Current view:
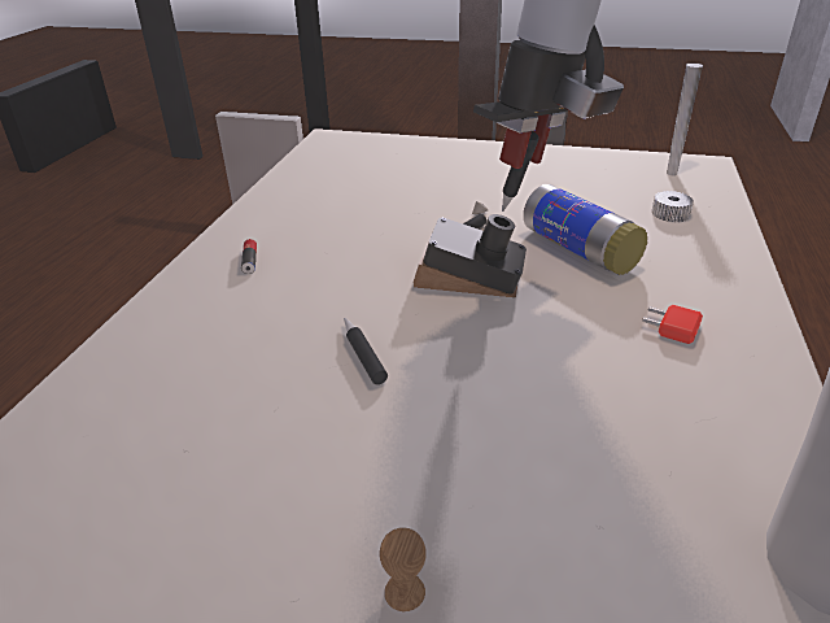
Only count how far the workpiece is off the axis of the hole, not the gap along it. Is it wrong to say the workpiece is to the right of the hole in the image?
Yes
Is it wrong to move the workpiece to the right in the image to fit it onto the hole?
No
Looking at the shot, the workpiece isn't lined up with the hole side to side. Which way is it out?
Left
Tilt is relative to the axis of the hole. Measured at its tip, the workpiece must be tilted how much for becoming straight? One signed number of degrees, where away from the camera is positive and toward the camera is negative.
-17°
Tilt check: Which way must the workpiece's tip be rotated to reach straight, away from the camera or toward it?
The tip must be rotated 17° toward the camera.
